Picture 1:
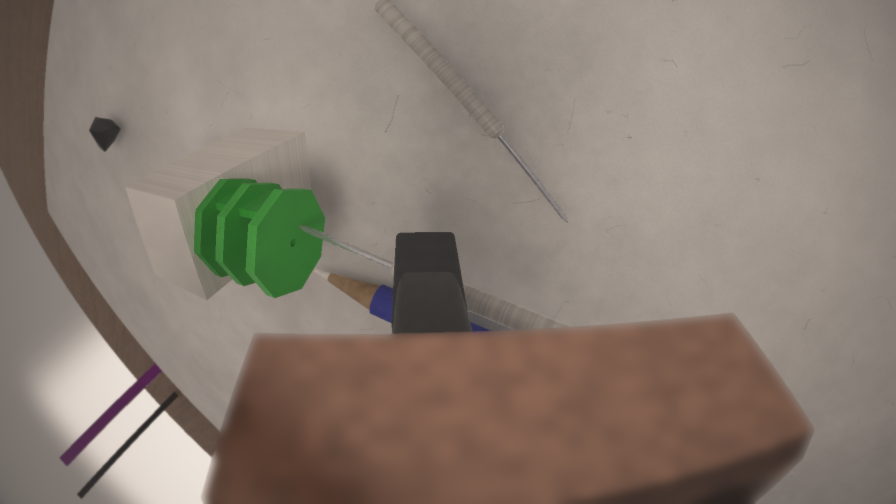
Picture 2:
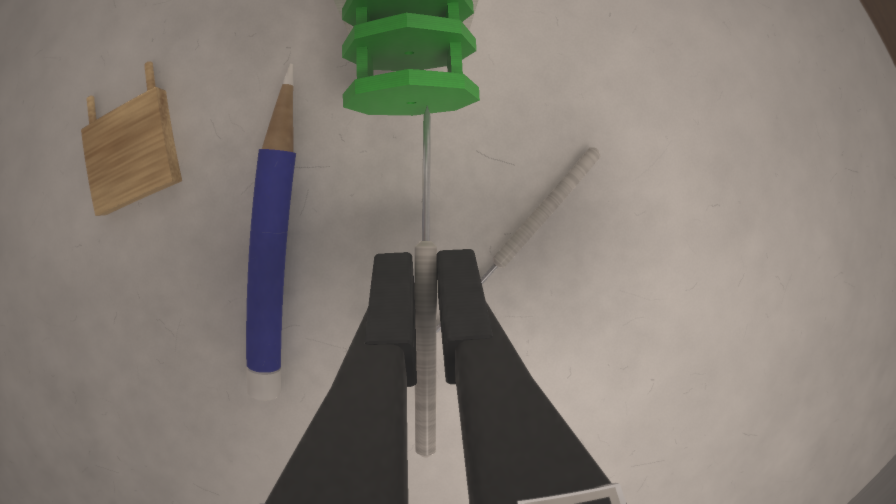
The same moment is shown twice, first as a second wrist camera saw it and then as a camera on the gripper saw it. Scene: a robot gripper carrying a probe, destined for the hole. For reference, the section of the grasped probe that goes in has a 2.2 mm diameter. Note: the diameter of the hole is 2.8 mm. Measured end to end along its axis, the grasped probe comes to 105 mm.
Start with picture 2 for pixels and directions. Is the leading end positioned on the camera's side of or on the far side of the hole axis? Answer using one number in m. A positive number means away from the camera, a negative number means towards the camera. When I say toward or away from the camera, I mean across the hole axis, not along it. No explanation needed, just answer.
+0.0041

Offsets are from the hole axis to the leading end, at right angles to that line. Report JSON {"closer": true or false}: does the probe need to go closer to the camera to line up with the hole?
{"closer": true}

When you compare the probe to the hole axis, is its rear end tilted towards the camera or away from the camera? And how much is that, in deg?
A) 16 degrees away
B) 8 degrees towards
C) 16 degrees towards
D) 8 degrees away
B

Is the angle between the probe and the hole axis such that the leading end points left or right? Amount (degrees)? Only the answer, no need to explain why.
right, 3 degrees

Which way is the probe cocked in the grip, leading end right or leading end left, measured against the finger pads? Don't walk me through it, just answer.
right

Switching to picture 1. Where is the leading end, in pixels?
(298, 225)

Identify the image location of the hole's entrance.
(293, 242)

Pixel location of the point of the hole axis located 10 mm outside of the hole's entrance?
(316, 249)

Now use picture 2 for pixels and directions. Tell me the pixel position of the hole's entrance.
(411, 102)

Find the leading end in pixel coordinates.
(427, 105)

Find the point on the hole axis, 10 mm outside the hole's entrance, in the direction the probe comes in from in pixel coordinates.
(412, 137)

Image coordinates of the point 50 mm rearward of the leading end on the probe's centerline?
(425, 277)

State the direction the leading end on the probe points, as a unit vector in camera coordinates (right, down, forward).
[0.01, -1.00, -0.01]

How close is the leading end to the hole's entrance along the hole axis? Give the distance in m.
0.0002 m

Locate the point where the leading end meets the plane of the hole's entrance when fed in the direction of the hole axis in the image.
(427, 105)

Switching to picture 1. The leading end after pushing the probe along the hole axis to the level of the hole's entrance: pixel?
(298, 225)

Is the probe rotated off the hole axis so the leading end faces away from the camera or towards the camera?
away
